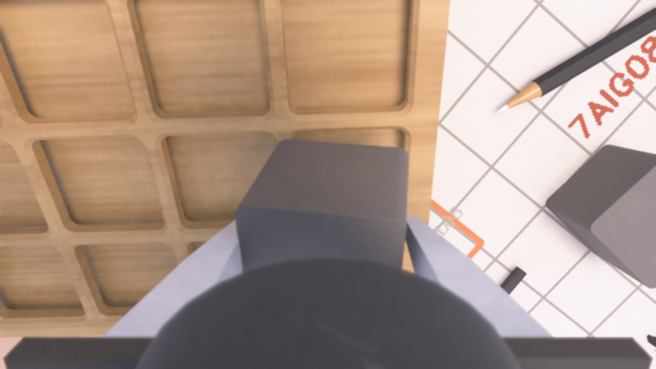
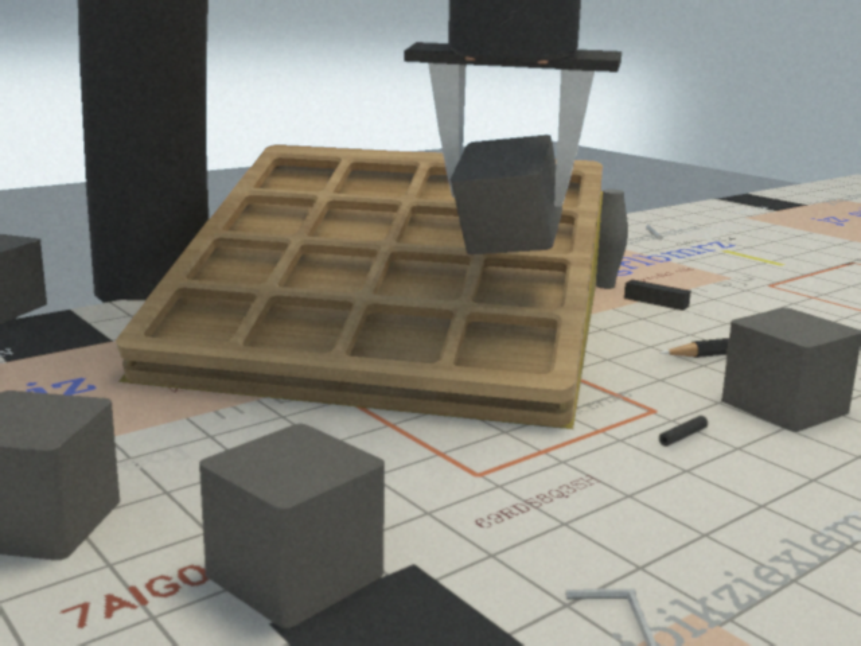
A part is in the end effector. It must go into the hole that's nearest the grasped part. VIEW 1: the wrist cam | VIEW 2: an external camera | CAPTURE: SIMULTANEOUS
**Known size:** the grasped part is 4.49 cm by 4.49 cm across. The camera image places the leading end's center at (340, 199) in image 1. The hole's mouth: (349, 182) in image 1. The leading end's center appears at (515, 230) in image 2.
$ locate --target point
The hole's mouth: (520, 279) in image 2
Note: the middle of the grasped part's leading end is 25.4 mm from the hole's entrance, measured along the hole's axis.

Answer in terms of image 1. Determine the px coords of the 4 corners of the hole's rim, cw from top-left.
(290, 133), (406, 130), (401, 225), (298, 228)

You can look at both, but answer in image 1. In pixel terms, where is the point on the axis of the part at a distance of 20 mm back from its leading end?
(331, 232)

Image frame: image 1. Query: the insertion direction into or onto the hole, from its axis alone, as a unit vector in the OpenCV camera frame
[0.00, -0.50, 0.87]

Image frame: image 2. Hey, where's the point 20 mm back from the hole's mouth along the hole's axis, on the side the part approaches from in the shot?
(521, 247)

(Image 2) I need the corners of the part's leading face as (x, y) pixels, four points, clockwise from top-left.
(481, 211), (563, 205), (552, 250), (464, 255)

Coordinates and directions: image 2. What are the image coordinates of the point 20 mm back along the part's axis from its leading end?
(509, 196)

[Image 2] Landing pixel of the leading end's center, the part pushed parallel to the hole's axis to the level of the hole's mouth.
(514, 271)

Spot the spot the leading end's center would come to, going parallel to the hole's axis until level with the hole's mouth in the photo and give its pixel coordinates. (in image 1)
(339, 166)

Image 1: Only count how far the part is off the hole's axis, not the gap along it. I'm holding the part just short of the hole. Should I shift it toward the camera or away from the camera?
I should shift it away from the camera.

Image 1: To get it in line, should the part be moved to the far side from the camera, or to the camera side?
To the far side from the camera, 7.7 mm.

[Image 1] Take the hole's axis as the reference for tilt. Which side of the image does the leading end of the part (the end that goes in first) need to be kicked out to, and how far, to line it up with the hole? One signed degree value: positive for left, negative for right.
10°

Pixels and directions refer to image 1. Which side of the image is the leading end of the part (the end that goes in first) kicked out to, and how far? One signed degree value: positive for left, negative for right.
-10°

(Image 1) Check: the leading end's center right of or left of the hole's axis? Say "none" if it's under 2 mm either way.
Left

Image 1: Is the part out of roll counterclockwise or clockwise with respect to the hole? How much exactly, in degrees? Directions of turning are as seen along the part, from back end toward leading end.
Clockwise, 2°

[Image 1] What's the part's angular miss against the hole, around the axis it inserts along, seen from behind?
2 degrees clockwise

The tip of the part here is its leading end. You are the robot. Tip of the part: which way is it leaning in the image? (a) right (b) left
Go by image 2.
a

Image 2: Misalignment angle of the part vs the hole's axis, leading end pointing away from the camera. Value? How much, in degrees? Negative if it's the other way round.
-1
